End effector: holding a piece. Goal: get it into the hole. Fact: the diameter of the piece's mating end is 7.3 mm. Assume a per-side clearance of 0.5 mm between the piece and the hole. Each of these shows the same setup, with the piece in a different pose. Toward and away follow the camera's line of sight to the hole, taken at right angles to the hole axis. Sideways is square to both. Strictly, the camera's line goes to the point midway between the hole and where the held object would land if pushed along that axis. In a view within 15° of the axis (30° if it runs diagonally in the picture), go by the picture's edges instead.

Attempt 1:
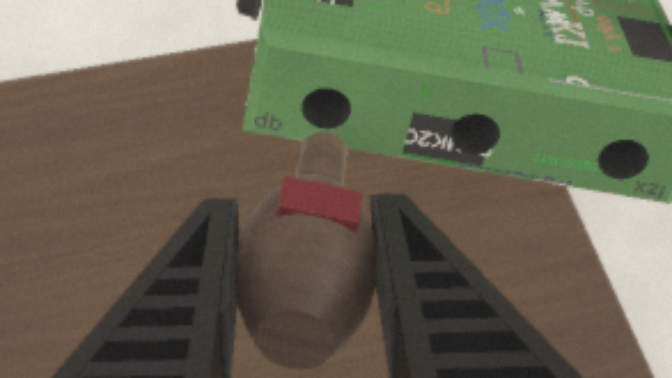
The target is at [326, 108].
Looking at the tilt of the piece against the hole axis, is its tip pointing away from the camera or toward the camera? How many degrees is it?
0 deg

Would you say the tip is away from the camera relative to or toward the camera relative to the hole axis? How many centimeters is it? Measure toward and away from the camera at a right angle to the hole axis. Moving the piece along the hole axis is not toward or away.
away, 0.02 cm
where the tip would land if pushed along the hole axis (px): [326, 109]
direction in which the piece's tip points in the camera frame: [0.14, -0.46, 0.88]

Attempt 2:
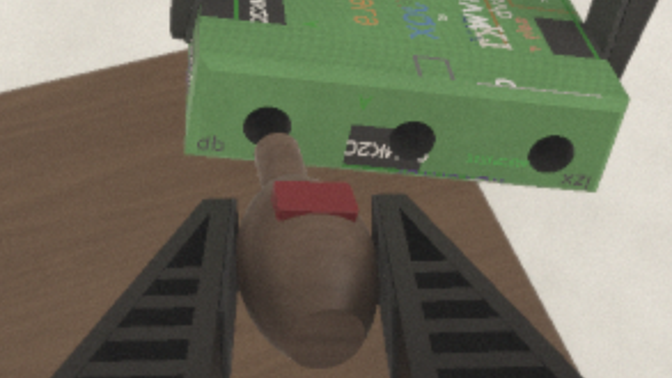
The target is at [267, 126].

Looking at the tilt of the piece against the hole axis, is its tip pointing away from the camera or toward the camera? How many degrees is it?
0 deg

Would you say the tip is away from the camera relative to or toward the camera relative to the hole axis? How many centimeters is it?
toward, 0.40 cm
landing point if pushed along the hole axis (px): [272, 106]
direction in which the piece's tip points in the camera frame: [-0.16, -0.45, 0.88]

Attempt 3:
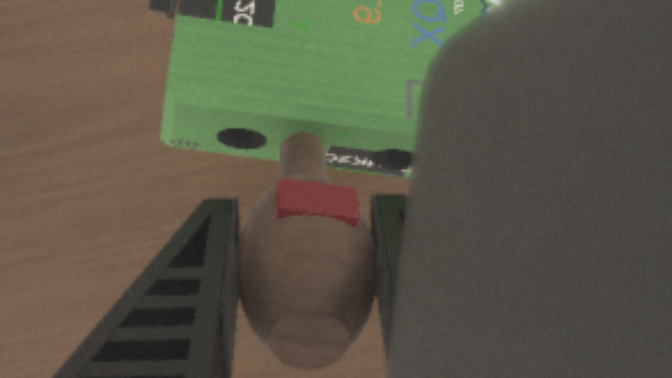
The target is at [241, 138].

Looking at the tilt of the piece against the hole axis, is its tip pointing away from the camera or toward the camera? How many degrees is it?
away, 30 deg

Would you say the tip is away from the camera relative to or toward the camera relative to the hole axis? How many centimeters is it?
toward, 0.22 cm
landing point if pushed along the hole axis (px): [303, 139]
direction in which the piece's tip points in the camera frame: [0.00, -0.45, 0.89]

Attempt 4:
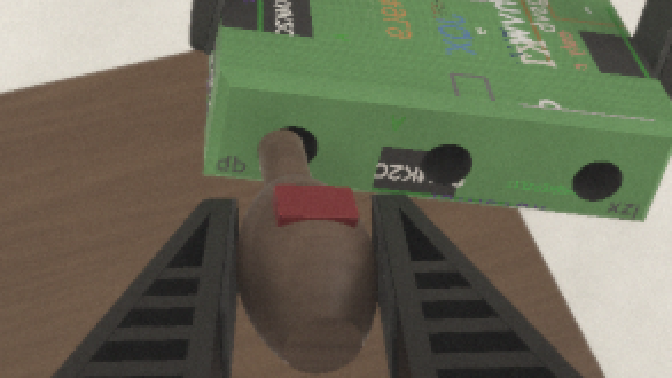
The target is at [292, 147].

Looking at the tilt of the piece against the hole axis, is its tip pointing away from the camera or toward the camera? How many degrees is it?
toward, 3 deg

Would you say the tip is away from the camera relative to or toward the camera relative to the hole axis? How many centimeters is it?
toward, 0.07 cm
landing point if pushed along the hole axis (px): [279, 144]
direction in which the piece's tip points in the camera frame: [-0.14, -0.49, 0.86]

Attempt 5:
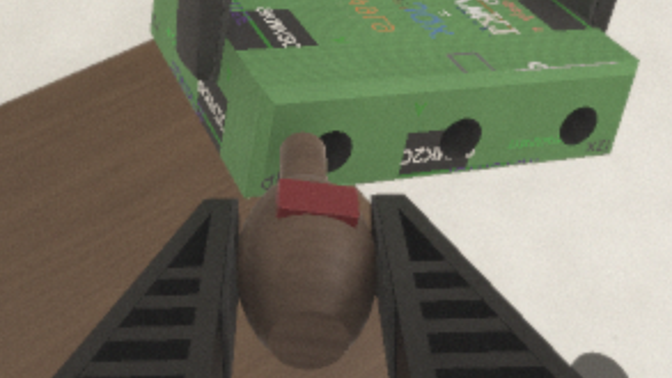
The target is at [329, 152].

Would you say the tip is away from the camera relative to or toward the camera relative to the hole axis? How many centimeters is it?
toward, 0.64 cm
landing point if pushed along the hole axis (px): [295, 140]
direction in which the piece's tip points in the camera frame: [0.00, -0.45, 0.89]

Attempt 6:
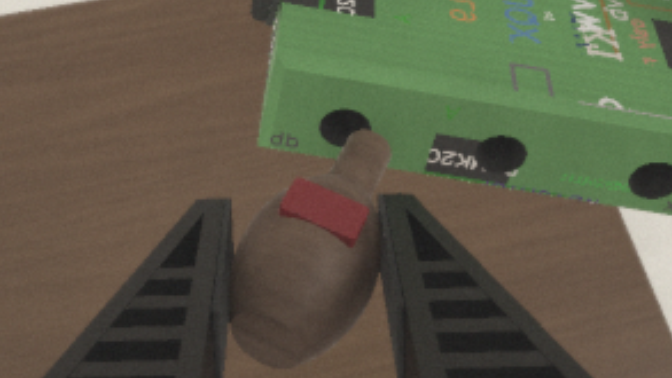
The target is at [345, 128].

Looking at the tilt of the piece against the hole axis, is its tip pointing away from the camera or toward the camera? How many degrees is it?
away, 1 deg

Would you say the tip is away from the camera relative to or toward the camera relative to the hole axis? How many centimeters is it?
away, 0.01 cm
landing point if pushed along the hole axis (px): [370, 130]
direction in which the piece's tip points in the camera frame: [0.41, -0.50, 0.77]

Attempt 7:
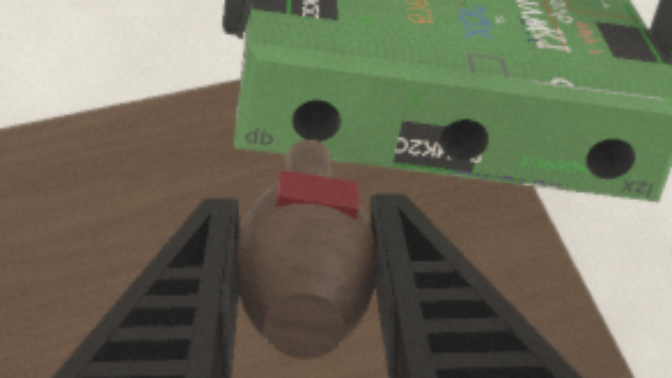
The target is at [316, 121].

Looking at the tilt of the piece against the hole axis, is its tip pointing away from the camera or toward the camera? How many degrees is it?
away, 3 deg
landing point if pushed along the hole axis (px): [308, 120]
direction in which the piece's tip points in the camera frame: [0.04, -0.36, 0.93]

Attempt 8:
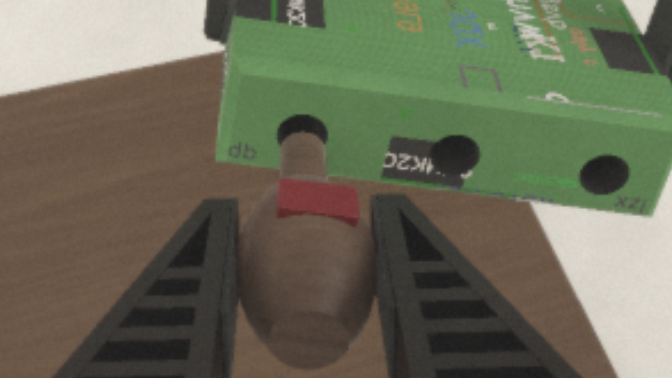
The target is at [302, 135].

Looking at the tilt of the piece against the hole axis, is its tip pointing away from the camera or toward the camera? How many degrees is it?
0 deg

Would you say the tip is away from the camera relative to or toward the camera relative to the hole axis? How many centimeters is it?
0.00 cm
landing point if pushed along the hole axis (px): [302, 135]
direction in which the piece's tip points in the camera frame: [0.00, -0.45, 0.89]
